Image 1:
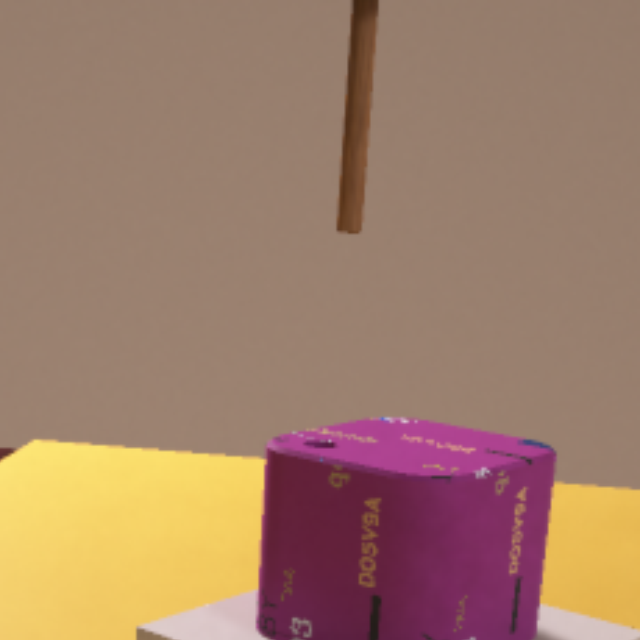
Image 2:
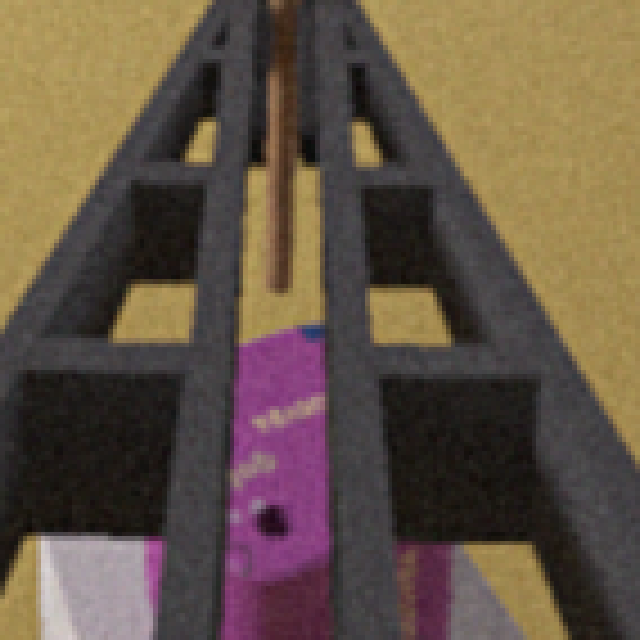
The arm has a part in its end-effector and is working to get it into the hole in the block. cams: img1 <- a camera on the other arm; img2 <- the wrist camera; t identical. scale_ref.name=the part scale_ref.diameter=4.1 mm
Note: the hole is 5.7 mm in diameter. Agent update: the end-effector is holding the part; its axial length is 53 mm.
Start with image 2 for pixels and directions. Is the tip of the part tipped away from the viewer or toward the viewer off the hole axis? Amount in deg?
Away, 0.2°
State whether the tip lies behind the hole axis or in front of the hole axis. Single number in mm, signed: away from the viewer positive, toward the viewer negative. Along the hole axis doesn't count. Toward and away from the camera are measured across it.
+3
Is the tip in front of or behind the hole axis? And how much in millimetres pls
Behind, 3 mm
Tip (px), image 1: [348, 232]
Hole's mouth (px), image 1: [320, 444]
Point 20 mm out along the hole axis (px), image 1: [328, 323]
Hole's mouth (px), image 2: [275, 521]
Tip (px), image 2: [278, 286]
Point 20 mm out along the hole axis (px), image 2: [276, 394]
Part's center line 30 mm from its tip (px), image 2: [283, 83]
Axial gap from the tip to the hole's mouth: 35 mm
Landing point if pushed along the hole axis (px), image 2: [275, 506]
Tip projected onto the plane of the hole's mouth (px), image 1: [334, 443]
